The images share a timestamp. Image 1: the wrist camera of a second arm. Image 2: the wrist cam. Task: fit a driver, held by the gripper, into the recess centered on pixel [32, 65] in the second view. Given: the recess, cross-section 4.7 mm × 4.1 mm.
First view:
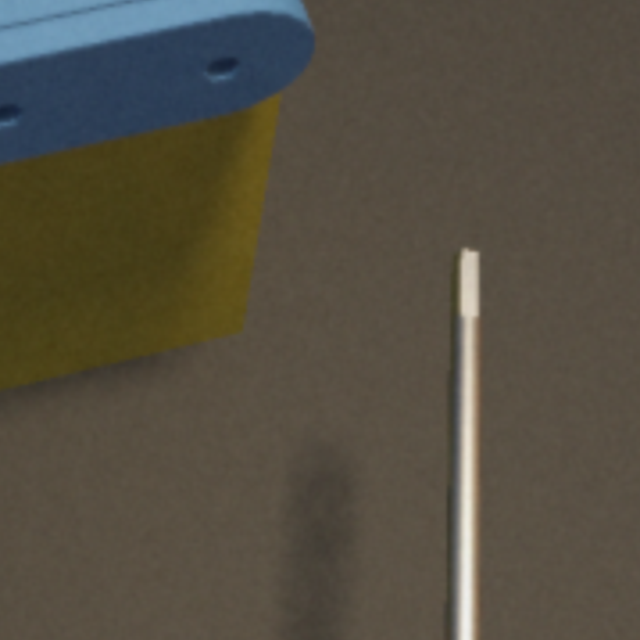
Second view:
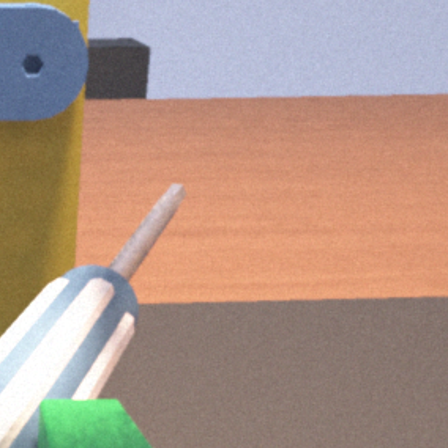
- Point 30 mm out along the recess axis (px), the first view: (290, 274)
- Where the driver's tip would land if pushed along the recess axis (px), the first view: (410, 112)
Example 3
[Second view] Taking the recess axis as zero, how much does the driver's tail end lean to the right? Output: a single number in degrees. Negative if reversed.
-20.9
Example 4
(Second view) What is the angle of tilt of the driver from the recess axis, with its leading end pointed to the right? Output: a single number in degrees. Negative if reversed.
20.9
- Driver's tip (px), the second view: (176, 192)
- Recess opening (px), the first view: (222, 69)
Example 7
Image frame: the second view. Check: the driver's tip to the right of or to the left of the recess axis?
Right
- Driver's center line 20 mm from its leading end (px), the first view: (465, 390)
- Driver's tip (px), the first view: (467, 255)
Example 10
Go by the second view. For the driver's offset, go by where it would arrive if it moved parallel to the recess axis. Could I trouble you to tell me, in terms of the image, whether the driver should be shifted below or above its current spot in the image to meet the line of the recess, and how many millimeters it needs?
Above, 22.7 mm
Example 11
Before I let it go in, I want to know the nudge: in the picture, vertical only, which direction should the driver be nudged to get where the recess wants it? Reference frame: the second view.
Up
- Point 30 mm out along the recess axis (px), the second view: (44, 85)
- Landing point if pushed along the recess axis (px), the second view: (156, 167)
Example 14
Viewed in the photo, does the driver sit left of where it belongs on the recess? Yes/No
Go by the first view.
No
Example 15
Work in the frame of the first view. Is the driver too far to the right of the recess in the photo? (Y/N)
Y
